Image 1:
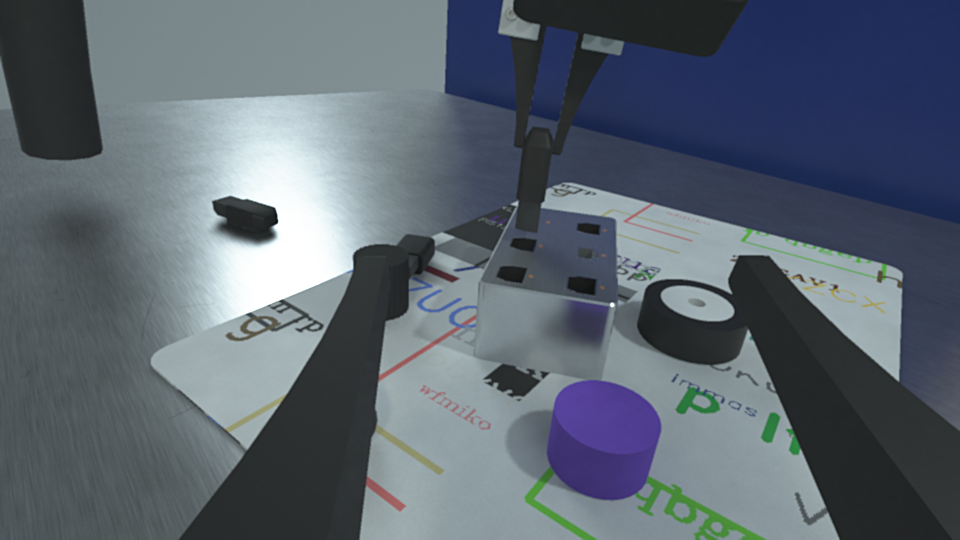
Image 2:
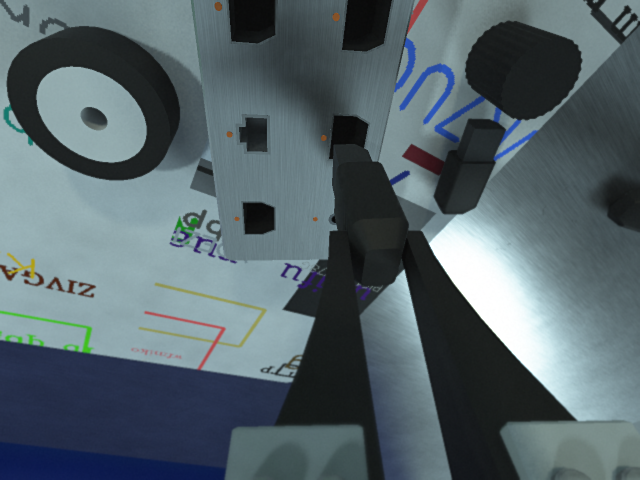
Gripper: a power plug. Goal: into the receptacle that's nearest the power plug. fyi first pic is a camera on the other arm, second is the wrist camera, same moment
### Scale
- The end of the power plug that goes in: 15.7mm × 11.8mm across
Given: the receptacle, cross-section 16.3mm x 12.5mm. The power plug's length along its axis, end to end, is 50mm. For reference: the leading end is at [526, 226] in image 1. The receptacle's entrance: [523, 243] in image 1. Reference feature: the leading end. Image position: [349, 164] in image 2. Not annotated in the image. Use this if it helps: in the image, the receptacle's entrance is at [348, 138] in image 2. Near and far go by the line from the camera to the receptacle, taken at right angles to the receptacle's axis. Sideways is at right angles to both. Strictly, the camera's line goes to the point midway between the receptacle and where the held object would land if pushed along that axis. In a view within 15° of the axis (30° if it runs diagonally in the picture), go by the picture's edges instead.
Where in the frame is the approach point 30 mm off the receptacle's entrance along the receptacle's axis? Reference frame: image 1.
[529, 188]

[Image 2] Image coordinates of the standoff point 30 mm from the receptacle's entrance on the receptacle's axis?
[366, 183]

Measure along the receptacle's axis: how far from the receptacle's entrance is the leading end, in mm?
7.7 mm

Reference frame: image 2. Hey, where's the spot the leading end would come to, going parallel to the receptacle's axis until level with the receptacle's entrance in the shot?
[345, 154]

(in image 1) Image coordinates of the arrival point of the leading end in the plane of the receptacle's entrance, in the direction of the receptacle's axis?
[525, 239]

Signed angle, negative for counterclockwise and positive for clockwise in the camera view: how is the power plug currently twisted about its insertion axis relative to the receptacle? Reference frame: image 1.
-4°

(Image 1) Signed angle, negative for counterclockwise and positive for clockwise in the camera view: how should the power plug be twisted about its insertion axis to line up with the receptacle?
4°

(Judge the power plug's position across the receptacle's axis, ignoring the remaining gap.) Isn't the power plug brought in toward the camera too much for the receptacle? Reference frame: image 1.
No

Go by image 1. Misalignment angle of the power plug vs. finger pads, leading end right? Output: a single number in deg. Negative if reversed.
4

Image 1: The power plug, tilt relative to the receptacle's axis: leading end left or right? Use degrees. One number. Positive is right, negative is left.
-1

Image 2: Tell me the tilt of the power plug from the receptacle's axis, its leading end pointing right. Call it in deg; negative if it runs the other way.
1
